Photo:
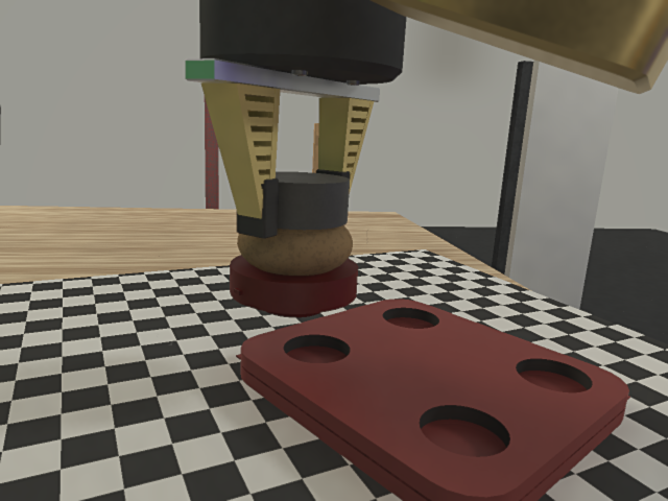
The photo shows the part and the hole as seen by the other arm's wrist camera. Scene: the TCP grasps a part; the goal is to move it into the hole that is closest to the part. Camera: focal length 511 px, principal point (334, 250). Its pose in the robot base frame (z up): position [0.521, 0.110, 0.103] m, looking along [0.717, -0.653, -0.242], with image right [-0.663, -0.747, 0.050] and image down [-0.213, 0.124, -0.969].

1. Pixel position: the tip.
(293, 305)

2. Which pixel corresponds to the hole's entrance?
(316, 348)

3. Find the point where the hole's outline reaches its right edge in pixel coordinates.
(350, 349)

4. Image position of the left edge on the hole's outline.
(283, 347)

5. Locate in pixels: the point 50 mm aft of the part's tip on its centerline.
(297, 181)

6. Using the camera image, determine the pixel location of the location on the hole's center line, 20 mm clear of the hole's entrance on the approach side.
(319, 302)

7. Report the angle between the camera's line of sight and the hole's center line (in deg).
65 deg

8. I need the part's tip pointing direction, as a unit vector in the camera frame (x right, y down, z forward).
[-0.05, 0.97, 0.24]

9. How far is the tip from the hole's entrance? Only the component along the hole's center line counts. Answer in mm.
18.4 mm

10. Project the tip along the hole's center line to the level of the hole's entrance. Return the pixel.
(292, 348)

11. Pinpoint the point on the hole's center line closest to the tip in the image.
(318, 306)

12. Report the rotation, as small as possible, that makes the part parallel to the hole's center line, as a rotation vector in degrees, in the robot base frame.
[0, 0, 0]

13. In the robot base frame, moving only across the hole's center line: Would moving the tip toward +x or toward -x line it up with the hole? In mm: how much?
-x, 6.0 mm

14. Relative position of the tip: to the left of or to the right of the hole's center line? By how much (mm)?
Left, 10.3 mm

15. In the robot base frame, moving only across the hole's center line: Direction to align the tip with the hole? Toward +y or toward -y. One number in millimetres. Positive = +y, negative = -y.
-8.3

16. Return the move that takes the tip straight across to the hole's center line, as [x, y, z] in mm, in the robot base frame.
[-6.0, -8.3, 0.0]
